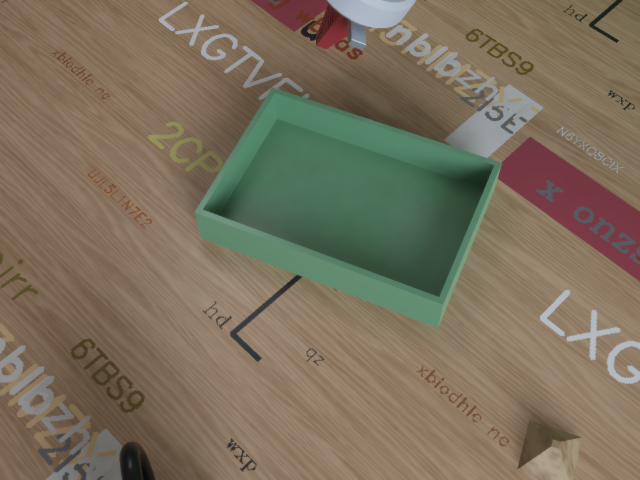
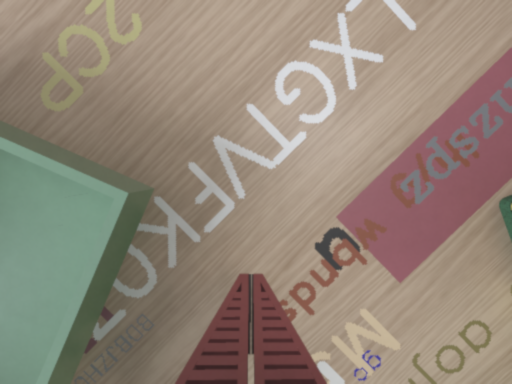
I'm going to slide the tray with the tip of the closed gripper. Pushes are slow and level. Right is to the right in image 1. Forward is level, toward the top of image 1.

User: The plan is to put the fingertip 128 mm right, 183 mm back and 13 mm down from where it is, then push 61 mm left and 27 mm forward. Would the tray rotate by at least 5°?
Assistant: No
